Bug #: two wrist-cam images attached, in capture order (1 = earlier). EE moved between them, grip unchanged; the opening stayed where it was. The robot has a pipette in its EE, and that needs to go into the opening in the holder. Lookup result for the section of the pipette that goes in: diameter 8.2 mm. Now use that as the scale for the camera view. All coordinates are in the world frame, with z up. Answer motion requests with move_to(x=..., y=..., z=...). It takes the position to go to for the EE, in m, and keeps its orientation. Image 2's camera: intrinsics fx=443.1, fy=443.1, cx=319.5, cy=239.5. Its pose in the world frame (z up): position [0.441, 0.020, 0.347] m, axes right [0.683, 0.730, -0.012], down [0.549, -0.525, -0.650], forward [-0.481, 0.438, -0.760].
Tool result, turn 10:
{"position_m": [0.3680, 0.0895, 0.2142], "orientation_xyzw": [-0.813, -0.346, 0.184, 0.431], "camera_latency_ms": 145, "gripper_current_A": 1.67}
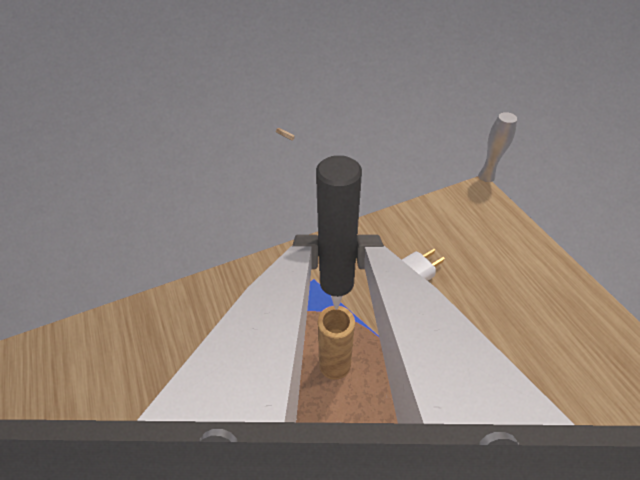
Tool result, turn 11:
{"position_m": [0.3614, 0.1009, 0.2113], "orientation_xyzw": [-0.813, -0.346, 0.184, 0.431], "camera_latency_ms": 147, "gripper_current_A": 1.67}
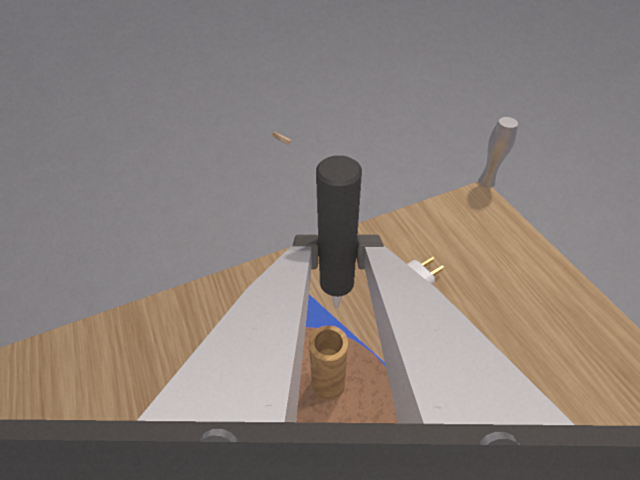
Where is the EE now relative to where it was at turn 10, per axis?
[-0.0066, 0.0114, -0.0029]
